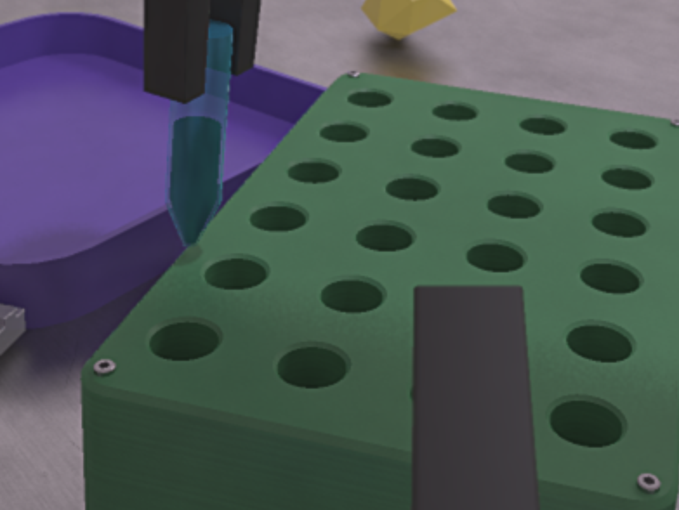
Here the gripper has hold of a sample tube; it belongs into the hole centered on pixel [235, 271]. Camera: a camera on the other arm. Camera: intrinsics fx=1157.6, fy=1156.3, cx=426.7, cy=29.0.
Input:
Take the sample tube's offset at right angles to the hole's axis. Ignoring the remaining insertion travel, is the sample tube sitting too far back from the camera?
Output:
Yes.
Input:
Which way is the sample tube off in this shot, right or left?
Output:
It's off to the left.
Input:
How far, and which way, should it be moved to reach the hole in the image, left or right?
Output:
10.2 mm right
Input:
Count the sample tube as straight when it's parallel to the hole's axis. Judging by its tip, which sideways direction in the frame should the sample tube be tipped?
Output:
Right
